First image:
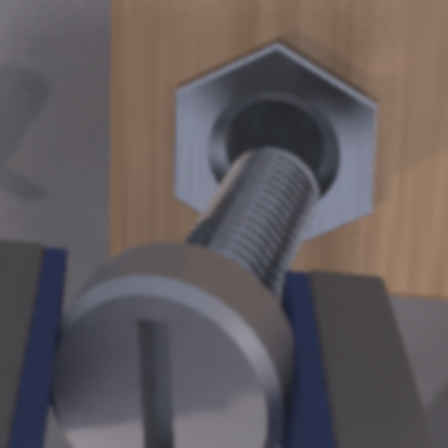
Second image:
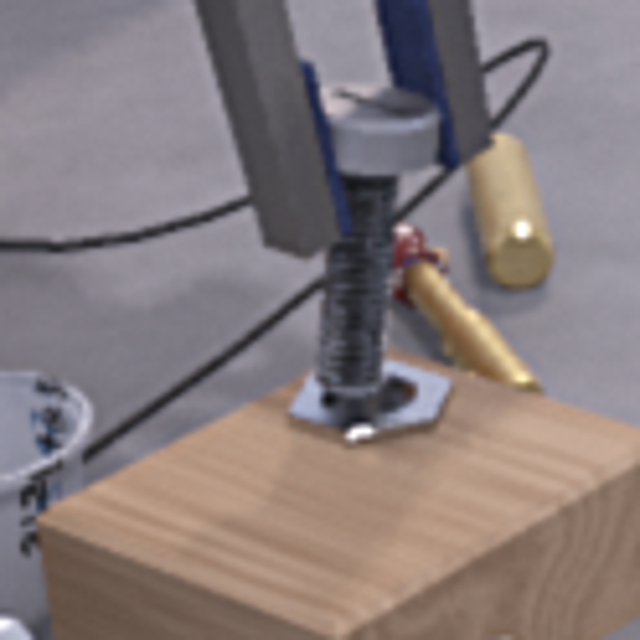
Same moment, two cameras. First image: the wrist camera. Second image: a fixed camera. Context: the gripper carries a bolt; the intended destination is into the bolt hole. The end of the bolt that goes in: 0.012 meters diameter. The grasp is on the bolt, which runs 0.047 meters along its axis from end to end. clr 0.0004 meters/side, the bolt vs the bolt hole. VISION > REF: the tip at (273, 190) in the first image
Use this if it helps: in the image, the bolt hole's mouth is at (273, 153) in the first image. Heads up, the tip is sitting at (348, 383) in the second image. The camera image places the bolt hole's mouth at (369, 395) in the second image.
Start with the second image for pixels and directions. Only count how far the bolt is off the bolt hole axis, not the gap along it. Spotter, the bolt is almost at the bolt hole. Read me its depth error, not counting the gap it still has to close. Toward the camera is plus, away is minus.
-3.0 mm
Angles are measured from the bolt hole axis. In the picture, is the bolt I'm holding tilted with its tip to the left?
Yes
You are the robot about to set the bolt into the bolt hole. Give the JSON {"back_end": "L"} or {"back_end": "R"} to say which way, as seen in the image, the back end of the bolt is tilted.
{"back_end": "R"}
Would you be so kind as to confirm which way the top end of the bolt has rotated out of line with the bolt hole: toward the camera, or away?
Away
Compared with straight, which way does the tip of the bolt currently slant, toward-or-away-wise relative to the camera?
Toward the camera
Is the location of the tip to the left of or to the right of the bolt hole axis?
Left
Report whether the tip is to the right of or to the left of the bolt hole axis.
Left
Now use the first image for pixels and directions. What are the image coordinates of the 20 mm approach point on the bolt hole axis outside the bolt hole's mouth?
(261, 235)
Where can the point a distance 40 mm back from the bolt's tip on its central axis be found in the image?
(180, 358)
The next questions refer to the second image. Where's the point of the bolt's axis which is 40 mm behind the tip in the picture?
(367, 147)
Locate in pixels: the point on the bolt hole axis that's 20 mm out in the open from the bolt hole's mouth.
(359, 283)
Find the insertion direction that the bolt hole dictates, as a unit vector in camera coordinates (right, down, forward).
[0.09, 0.79, 0.60]
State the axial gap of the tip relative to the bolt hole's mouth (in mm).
1.1 mm
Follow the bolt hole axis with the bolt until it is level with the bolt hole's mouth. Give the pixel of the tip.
(349, 389)
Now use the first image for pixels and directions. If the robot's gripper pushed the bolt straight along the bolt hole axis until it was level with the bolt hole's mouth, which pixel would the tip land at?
(274, 186)
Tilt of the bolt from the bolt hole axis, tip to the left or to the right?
Right
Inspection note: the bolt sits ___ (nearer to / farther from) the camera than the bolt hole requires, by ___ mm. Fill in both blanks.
Farther from, 4.4 mm
